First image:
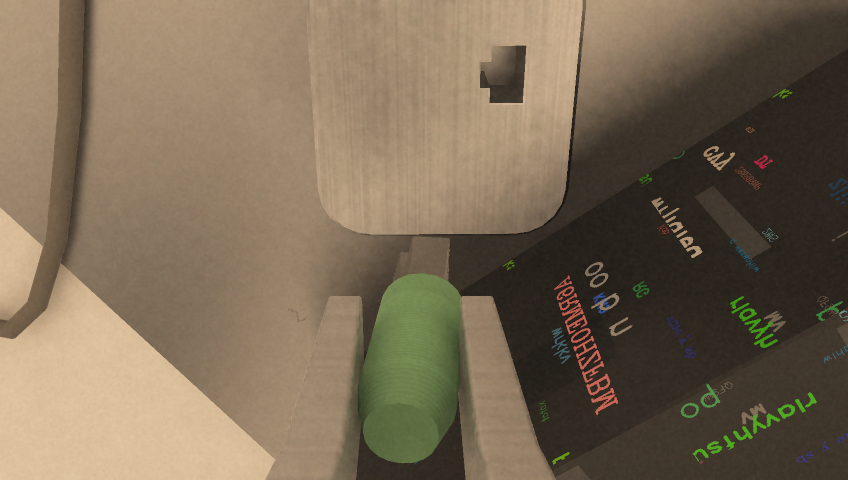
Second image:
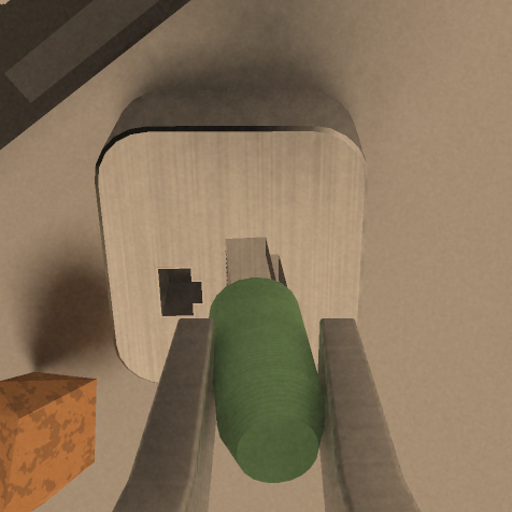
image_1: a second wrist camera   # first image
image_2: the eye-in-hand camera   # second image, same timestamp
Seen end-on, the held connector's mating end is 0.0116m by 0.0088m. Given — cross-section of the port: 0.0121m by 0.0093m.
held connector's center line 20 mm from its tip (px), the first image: x=419, y=325
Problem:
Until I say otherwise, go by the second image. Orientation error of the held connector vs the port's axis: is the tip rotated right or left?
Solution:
left
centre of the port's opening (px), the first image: x=507, y=74
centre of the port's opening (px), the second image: x=176, y=292
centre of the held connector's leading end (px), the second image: x=245, y=268
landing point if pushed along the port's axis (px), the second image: x=250, y=184
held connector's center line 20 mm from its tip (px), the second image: x=257, y=333
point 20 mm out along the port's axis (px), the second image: x=165, y=342
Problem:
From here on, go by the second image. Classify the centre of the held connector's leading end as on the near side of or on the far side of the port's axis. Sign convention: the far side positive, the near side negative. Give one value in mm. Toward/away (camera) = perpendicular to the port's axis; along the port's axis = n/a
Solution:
-28
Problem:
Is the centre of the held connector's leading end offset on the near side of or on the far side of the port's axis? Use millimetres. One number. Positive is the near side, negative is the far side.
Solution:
28
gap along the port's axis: 36 mm
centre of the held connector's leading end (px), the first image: x=430, y=265
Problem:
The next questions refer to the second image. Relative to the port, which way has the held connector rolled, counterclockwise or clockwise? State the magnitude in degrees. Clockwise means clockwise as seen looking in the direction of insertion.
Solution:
0°
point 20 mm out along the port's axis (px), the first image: x=520, y=101
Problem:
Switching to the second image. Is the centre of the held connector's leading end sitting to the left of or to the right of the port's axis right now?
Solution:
right
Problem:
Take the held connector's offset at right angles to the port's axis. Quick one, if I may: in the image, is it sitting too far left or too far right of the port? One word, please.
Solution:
right
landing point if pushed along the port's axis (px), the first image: x=427, y=188
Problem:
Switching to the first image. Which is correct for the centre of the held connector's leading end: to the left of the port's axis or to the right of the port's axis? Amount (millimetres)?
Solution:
22 mm left
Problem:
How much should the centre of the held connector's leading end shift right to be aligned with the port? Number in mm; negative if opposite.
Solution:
22
